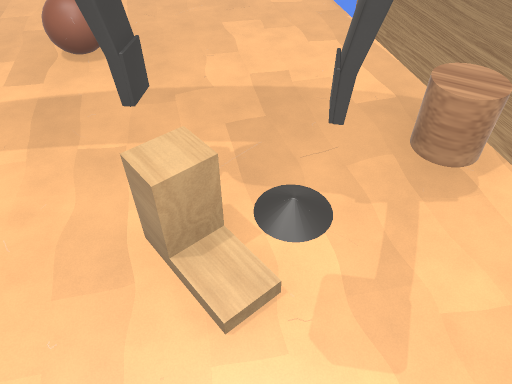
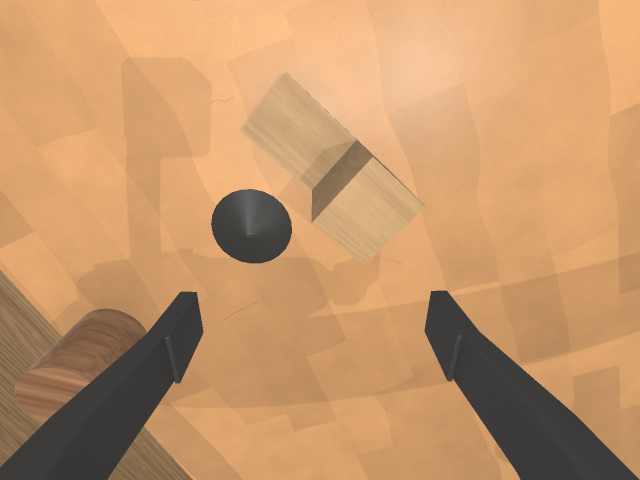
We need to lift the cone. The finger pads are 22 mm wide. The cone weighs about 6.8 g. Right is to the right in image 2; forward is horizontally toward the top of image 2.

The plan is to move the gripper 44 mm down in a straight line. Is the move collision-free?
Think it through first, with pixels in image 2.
Path of the gripper's tip: (314, 311) to (314, 264)
Height above the table: 60 mm to 16 mm
Nothing is in the way.
Answer: Yes.
